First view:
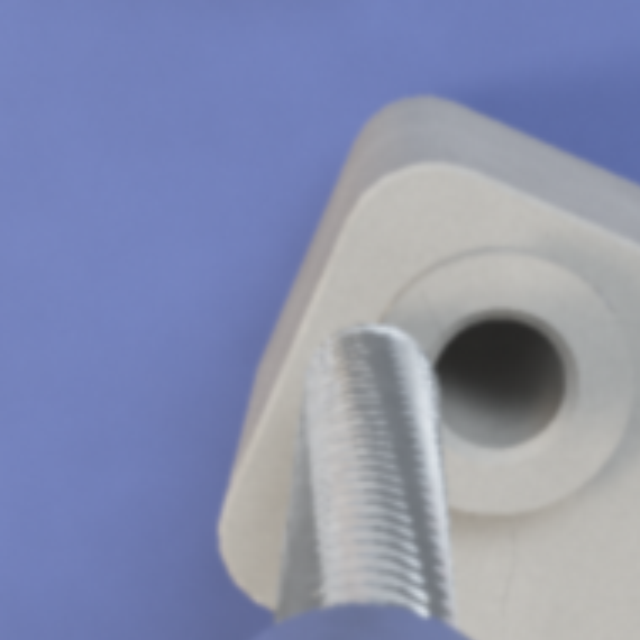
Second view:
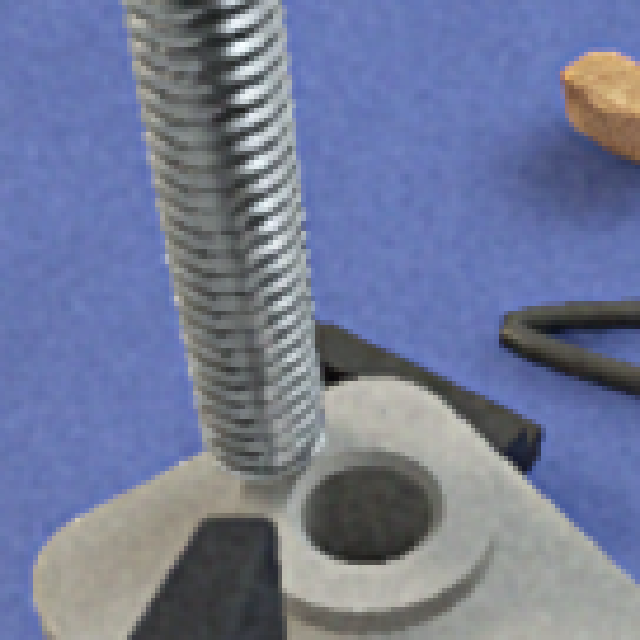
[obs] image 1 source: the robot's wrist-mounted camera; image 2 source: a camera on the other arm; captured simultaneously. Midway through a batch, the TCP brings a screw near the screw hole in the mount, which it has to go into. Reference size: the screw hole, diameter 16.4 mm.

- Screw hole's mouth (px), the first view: (499, 387)

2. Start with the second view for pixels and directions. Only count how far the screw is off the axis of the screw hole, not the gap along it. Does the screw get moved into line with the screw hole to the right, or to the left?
right

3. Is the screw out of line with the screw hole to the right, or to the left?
left
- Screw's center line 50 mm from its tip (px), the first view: (367, 553)
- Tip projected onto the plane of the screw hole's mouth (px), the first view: (370, 378)
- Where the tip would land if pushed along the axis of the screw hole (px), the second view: (267, 455)

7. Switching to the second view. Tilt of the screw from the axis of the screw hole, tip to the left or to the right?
Right

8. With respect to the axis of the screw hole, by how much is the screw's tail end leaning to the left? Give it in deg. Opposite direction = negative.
1.6
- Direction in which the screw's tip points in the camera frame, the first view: [0.01, -0.41, 0.91]
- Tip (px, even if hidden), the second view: (265, 437)
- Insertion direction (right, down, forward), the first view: [0.01, -0.36, 0.93]

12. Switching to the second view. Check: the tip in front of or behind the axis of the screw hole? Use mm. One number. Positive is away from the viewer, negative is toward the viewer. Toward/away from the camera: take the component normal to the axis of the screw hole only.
10

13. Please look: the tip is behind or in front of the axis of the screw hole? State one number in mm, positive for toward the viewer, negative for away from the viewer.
-10
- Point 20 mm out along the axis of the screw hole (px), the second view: (360, 389)
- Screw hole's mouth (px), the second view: (366, 506)
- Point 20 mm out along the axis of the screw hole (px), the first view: (510, 436)
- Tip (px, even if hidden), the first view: (370, 386)
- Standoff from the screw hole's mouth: 3 mm

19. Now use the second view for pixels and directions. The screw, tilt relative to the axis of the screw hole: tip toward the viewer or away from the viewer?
Away

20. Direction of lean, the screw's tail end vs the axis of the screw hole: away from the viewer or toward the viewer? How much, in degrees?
Toward, 2.1 deg
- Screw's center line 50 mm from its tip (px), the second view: (218, 115)
